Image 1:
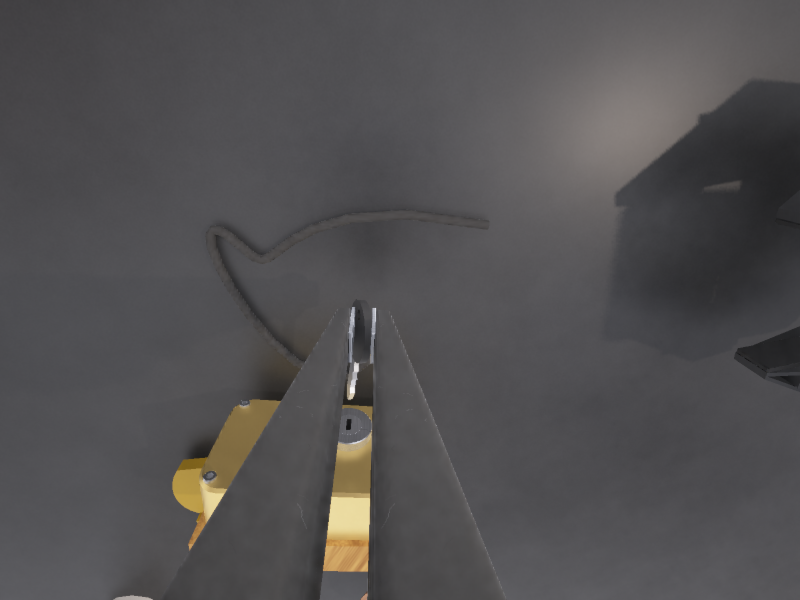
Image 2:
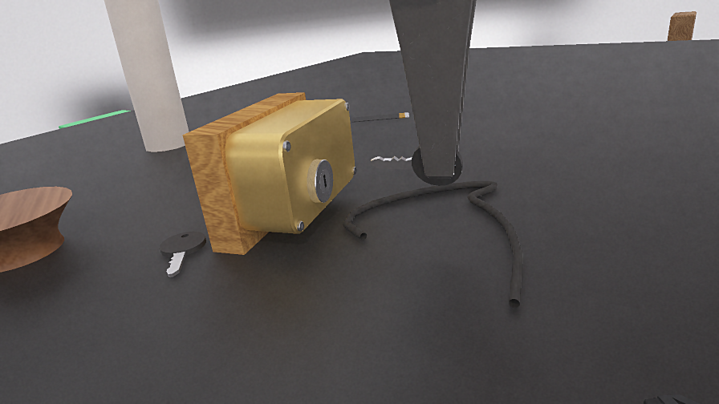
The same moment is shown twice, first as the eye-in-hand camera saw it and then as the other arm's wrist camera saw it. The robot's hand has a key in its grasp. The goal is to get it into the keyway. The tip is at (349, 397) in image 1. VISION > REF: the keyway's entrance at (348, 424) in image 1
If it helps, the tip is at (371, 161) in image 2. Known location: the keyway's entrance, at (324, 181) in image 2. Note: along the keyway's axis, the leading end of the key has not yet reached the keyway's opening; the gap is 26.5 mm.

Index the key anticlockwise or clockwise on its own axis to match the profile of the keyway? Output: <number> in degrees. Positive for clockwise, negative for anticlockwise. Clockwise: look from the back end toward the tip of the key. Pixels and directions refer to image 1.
16
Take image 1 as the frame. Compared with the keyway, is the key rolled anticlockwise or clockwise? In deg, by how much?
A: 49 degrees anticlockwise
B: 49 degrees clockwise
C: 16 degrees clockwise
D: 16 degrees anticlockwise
D
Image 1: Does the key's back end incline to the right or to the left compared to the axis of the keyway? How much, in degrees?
3 degrees right
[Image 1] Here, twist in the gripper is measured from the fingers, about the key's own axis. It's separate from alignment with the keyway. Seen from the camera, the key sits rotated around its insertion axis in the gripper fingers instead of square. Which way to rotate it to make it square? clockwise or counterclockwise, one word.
clockwise
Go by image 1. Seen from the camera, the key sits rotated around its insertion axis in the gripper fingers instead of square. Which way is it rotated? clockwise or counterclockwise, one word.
counterclockwise
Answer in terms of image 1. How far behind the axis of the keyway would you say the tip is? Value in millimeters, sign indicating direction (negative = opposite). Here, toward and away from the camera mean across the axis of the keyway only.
-11
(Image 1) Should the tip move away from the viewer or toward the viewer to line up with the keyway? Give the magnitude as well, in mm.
11 mm away
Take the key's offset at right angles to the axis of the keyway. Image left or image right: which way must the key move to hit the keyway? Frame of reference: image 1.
Image right
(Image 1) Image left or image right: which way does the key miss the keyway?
Image left
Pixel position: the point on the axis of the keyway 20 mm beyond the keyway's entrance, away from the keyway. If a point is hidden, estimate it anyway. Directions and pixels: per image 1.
(351, 392)
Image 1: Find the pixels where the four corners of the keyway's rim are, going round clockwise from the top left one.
(346, 418), (351, 419), (350, 430), (345, 430)
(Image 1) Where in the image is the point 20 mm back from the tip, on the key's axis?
(355, 359)
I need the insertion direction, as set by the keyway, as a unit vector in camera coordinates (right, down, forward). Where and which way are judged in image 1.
[-0.14, 0.89, 0.43]
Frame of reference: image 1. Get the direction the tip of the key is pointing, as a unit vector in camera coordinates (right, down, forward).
[-0.18, 0.89, 0.42]
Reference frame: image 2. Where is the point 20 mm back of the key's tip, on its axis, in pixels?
(410, 162)
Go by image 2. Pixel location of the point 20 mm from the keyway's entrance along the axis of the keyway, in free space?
(360, 182)
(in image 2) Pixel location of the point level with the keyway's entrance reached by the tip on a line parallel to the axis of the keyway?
(322, 161)
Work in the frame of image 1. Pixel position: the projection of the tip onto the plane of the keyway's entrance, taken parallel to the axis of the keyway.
(345, 442)
